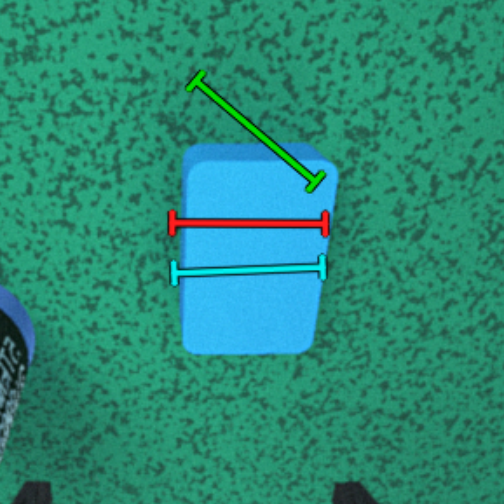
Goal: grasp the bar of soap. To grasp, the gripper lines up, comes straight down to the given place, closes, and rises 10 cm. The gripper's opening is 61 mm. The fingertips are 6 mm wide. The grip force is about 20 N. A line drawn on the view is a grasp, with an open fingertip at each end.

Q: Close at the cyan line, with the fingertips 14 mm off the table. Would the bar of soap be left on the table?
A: No
